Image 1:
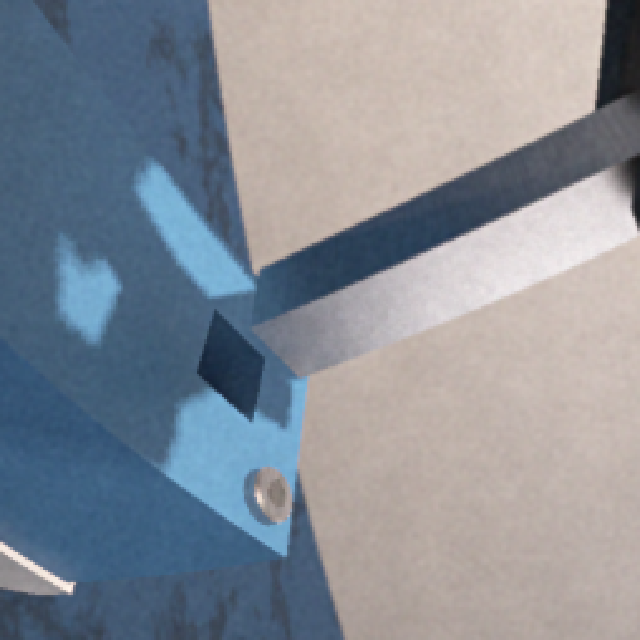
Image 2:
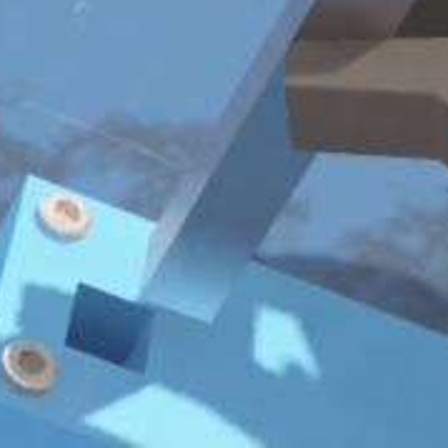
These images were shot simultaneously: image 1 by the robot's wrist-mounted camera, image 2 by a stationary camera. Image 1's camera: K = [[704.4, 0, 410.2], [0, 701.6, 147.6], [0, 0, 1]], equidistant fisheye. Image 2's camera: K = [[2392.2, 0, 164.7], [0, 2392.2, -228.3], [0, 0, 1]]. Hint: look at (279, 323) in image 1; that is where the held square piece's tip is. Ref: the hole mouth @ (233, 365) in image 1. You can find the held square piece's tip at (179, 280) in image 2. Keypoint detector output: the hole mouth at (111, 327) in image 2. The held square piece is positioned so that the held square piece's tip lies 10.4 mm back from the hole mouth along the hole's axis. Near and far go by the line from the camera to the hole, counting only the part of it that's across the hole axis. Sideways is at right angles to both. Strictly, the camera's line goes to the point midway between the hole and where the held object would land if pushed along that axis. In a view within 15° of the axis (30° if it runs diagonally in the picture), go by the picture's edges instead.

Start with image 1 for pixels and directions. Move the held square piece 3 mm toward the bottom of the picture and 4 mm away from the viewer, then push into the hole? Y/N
No. Swing the held square piece's back end 3° toward the viewer, pivoting on its tip. Then make that move, and push it straight in.
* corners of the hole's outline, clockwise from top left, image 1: (214, 308), (265, 359), (252, 423), (196, 373)
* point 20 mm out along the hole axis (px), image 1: (377, 313)
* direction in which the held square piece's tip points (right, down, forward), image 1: [-0.88, 0.43, 0.20]
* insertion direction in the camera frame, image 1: [-0.88, 0.41, 0.26]
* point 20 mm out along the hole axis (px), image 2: (172, 223)
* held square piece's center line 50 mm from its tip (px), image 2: (345, 7)
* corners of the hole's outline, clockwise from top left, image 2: (78, 280), (156, 310), (144, 375), (64, 345)
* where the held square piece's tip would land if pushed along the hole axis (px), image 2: (147, 333)
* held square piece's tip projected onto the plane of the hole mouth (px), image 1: (207, 350)
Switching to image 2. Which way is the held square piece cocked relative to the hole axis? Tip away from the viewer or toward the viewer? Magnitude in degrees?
away, 3°
